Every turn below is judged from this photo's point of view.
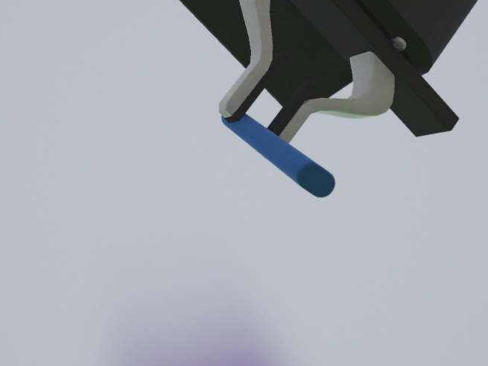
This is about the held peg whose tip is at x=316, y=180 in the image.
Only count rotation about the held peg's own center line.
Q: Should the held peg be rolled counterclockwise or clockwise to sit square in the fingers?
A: clockwise

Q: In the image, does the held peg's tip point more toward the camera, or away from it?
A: toward

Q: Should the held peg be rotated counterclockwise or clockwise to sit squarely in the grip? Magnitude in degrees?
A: 11° clockwise
